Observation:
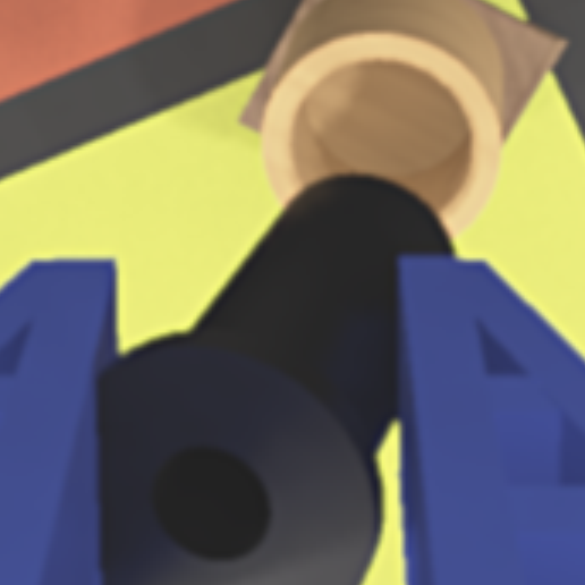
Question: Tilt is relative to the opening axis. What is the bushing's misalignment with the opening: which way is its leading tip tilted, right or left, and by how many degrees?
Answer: Right, 10 degrees
